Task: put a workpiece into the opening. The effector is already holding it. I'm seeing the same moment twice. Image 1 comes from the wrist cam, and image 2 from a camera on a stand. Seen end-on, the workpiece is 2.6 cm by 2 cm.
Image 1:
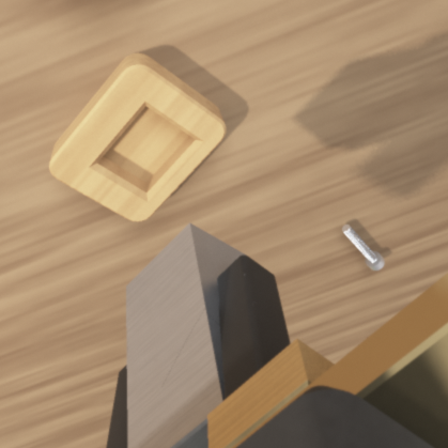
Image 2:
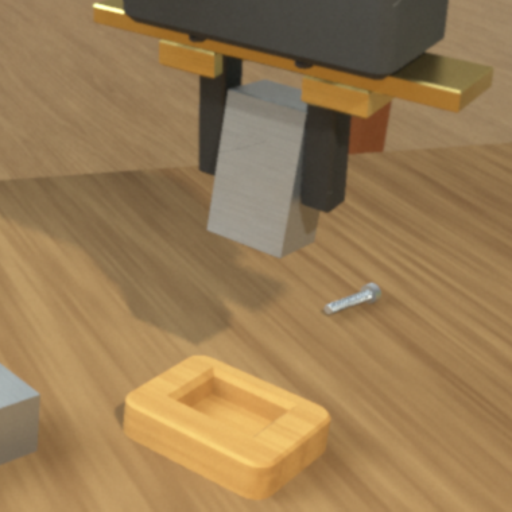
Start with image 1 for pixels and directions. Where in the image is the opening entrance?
(146, 154)
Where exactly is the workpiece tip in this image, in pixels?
(186, 269)
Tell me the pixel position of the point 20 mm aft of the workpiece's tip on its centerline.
(197, 337)
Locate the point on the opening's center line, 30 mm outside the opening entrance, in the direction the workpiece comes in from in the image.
(150, 207)
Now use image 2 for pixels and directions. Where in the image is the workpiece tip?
(260, 237)
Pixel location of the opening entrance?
(232, 400)
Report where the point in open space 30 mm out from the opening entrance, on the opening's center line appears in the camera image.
(243, 315)
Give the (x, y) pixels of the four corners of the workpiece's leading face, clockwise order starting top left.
(208, 231), (242, 217), (311, 243), (279, 258)
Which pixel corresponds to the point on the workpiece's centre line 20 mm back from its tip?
(270, 175)
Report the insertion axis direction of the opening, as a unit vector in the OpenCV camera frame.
[-0.06, 0.93, 0.36]
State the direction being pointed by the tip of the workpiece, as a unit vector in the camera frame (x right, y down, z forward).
[-0.09, 0.93, 0.35]
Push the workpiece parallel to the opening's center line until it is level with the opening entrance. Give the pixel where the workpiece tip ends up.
(240, 386)
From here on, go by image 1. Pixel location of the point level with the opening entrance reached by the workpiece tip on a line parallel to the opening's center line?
(170, 161)
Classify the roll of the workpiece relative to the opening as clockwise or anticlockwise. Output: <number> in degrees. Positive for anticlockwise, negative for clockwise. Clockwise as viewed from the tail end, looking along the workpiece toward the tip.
0
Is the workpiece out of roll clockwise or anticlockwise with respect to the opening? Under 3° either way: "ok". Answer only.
ok
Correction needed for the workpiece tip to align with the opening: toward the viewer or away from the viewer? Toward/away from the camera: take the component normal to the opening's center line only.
toward
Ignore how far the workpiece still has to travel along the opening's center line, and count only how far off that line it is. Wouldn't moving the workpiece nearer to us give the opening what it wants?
Yes
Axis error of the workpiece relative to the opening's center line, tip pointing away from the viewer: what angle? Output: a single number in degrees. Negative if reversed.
-2
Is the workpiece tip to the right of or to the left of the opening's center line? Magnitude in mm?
right, 8.2 mm
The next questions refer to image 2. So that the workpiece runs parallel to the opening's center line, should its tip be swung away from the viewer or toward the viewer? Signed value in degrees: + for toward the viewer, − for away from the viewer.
-1
